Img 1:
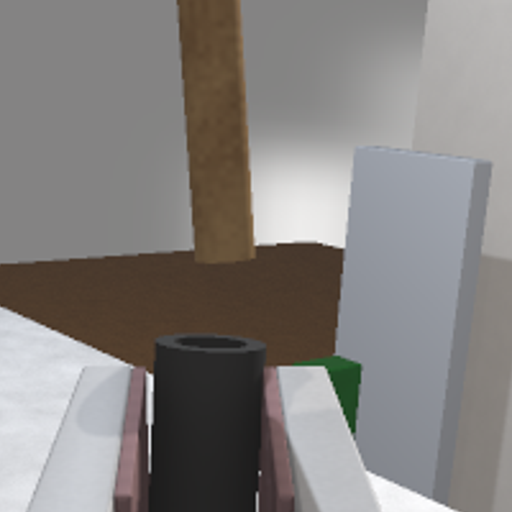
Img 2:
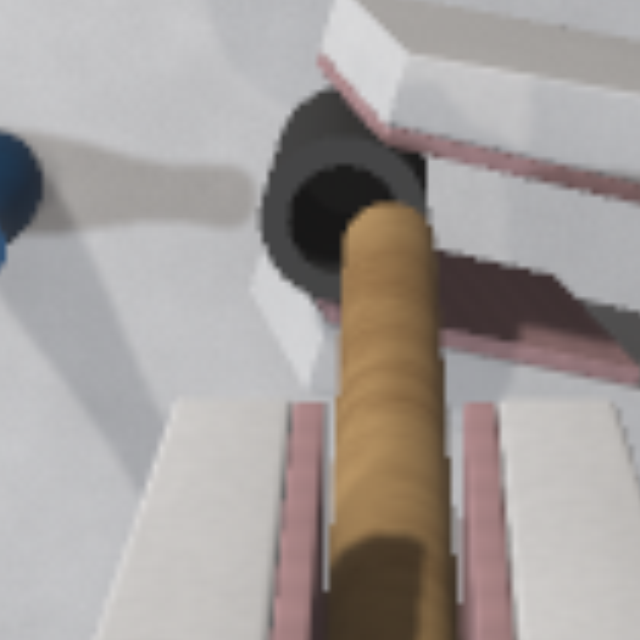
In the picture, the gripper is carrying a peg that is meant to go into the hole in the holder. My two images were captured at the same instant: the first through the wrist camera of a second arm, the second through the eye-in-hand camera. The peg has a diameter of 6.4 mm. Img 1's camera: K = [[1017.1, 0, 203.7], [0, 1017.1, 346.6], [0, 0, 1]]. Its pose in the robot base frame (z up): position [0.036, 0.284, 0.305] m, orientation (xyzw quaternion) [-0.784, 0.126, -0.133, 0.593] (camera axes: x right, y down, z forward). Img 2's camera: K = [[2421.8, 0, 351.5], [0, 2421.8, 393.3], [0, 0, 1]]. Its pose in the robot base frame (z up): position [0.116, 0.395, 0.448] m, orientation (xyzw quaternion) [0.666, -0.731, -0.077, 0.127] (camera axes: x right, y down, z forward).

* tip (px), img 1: (225, 258)
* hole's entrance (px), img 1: (210, 342)
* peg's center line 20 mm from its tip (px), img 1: (212, 63)
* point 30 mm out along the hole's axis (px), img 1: (224, 62)
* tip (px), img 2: (390, 246)
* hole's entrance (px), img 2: (343, 220)
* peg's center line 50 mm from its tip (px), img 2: (392, 573)
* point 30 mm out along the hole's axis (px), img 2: (332, 317)
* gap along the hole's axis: 9.5 mm
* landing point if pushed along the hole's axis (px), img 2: (390, 219)
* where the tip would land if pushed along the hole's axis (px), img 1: (220, 347)

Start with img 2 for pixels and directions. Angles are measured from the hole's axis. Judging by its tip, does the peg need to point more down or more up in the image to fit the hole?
down

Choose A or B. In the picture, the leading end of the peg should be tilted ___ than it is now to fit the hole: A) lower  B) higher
A

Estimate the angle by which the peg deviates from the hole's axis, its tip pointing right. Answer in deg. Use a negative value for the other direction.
0

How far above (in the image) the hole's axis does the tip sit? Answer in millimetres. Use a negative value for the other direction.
0.1

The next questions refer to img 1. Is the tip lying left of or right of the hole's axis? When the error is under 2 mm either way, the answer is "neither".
neither

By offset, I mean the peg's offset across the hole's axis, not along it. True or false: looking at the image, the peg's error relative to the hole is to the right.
True
